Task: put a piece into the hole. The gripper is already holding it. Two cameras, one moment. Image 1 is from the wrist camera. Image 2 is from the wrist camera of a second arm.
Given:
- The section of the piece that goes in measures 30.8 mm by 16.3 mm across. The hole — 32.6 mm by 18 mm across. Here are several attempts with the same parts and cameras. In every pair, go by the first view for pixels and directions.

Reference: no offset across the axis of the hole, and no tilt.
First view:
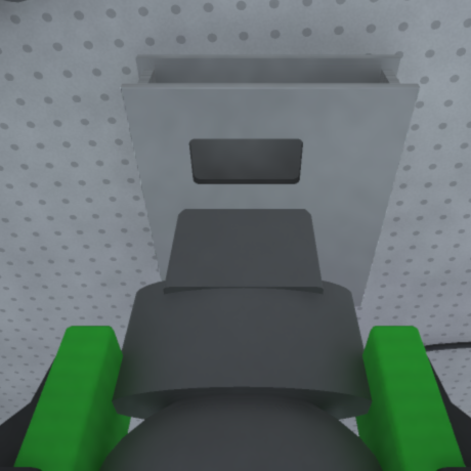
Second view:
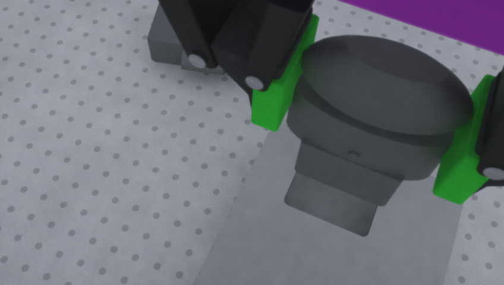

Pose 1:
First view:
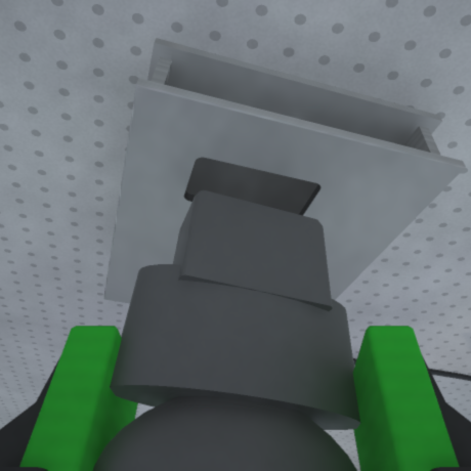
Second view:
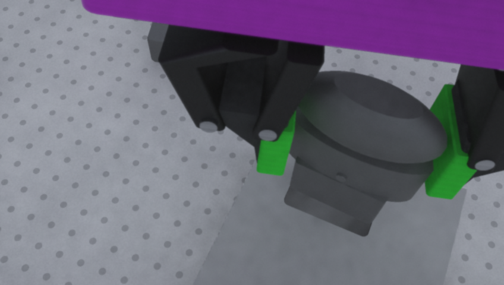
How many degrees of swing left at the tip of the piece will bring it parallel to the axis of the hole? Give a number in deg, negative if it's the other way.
0

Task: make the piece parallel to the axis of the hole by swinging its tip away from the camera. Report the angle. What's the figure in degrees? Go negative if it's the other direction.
0

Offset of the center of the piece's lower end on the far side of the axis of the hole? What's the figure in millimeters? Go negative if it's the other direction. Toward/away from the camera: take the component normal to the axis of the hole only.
-0.5

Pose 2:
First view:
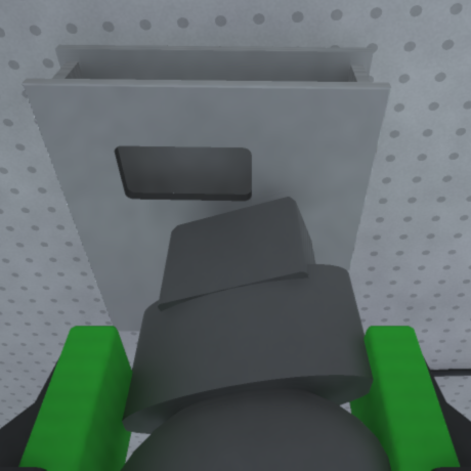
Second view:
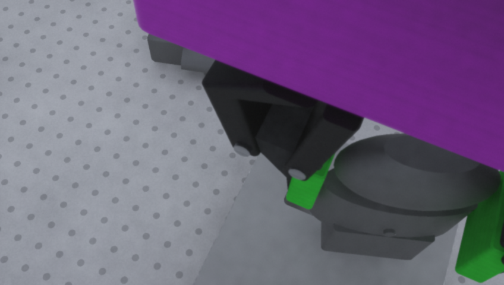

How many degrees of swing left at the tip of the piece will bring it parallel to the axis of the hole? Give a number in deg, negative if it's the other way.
-2

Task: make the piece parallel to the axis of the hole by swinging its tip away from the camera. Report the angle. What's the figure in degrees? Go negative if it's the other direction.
-2

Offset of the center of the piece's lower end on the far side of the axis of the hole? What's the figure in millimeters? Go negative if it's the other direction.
8.9

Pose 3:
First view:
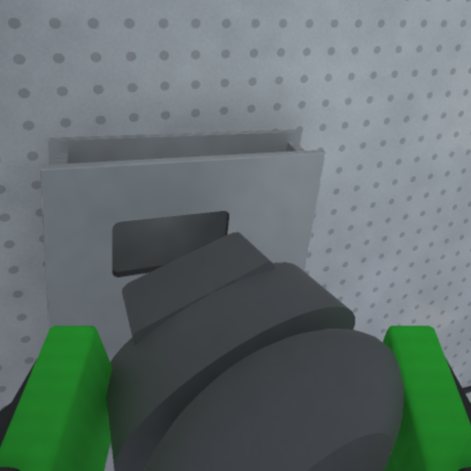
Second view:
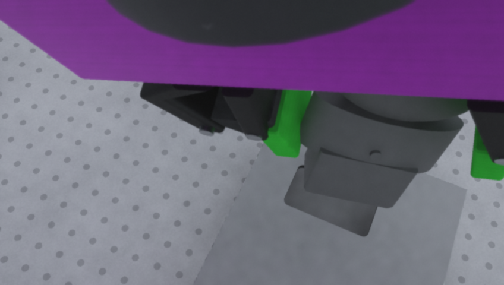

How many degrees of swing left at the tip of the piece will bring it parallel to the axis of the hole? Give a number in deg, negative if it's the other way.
-8

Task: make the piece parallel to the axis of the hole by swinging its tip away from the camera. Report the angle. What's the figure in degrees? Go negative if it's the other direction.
-14

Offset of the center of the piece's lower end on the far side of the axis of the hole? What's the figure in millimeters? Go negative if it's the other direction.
0.4

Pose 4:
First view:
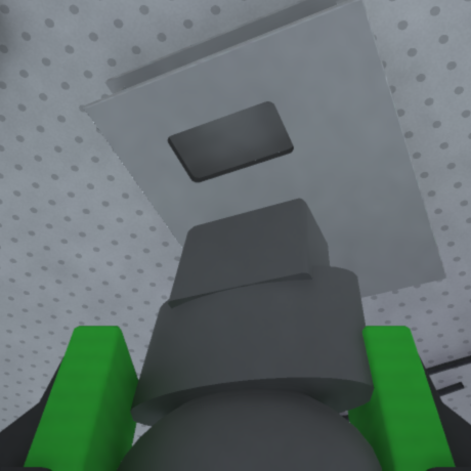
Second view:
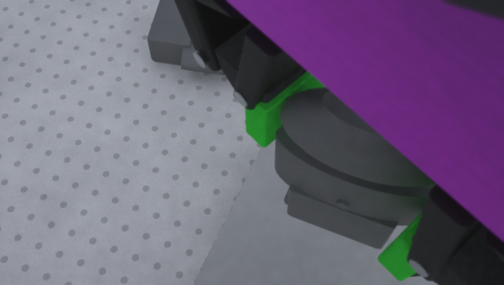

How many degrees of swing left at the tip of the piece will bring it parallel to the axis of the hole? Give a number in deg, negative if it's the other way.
2

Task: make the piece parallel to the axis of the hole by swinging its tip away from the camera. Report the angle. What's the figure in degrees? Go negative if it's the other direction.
3

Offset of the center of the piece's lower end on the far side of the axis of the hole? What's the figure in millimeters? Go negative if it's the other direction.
10.3

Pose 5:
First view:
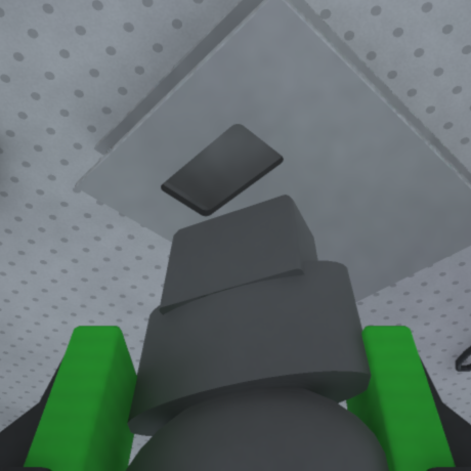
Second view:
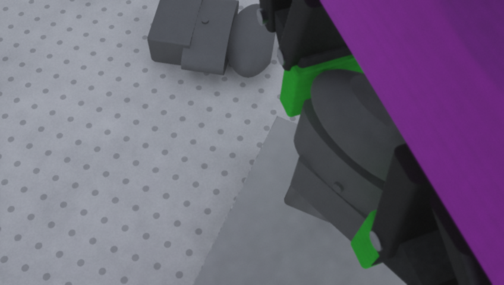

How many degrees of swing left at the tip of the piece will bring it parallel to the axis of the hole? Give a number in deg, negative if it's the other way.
-1

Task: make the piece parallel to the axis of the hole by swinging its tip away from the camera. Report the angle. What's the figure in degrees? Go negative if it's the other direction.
-2

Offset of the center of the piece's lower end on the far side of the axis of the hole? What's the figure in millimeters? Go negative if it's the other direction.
3.6
